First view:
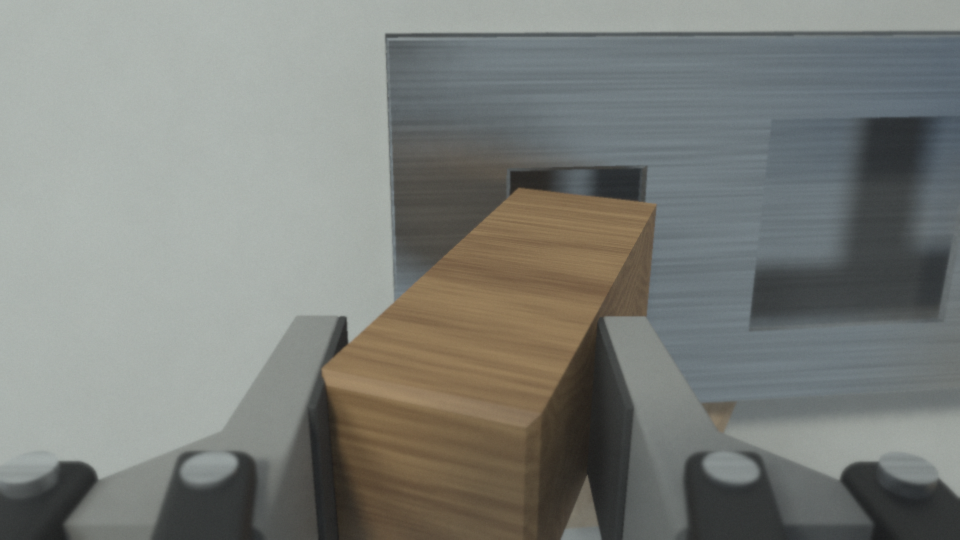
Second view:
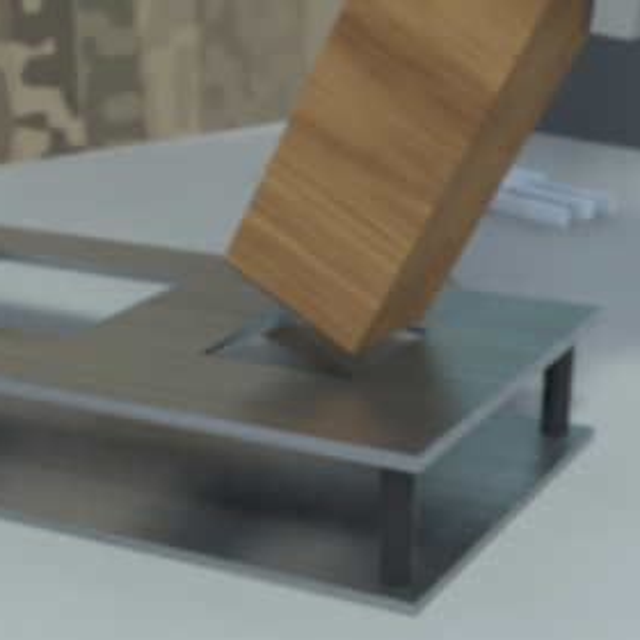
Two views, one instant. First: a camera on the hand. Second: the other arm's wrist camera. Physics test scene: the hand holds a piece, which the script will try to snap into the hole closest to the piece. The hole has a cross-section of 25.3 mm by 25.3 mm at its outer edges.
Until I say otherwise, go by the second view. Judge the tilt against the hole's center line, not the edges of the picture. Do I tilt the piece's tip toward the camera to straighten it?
Yes.
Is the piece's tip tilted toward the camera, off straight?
No.
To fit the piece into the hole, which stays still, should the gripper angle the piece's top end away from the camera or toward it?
Angle the top end 9.4 degrees away from the camera.
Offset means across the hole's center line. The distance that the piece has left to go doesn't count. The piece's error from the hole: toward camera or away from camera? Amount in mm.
Away from camera, 2.4 mm.
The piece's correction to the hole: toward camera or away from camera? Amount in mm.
Toward camera, 2.4 mm.
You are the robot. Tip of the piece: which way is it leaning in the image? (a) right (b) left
b
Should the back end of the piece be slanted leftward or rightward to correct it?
It should be slanted leftward.
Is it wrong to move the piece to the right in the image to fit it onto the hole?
Yes
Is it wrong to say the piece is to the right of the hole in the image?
No
